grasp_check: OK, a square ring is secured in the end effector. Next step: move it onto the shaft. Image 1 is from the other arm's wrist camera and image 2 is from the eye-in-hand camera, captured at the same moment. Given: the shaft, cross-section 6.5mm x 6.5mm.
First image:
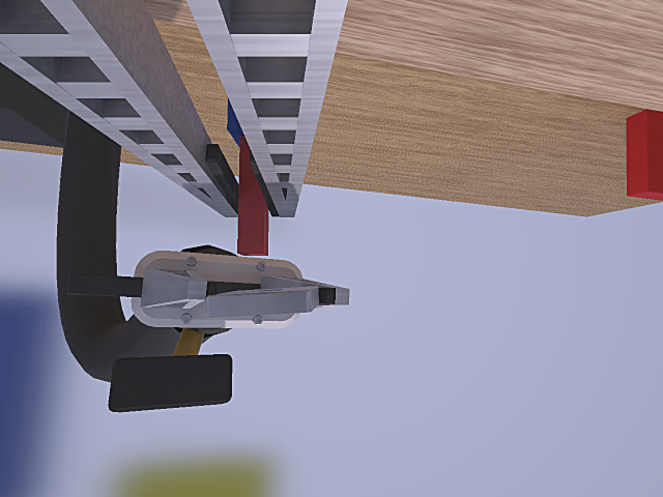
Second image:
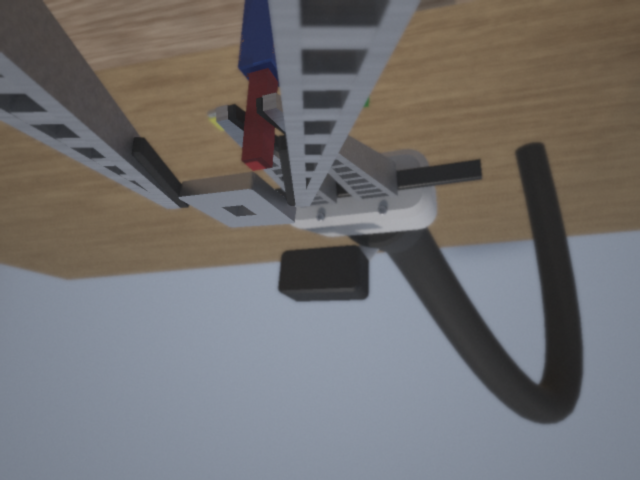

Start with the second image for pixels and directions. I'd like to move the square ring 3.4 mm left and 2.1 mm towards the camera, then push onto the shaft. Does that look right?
Not yet. That move goes the wrong way. Swing the square ring's tail end 4° right, pivoting on its leading end. Turn it 3° clockwise, as seen from its tail end. Shift the square ring 3.4 mm right and 2.1 mm towards the camera. Then guide it straight on.
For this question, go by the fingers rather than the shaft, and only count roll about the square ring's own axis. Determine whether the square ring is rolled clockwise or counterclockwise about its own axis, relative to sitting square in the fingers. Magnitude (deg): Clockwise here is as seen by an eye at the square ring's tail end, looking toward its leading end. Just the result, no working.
counterclockwise, 25°
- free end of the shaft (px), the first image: (253, 254)
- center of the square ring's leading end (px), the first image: (268, 290)
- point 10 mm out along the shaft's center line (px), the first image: (252, 294)
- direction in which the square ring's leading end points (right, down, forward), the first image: [-0.06, -1.00, 0.06]
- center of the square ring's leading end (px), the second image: (242, 195)
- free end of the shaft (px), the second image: (257, 164)
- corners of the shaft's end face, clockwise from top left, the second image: (240, 160), (261, 157), (272, 167), (252, 171)
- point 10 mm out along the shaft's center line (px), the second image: (254, 196)
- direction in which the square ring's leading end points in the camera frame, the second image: [0.09, -0.95, 0.30]
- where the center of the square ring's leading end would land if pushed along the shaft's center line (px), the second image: (244, 166)
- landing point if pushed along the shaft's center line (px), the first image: (268, 254)
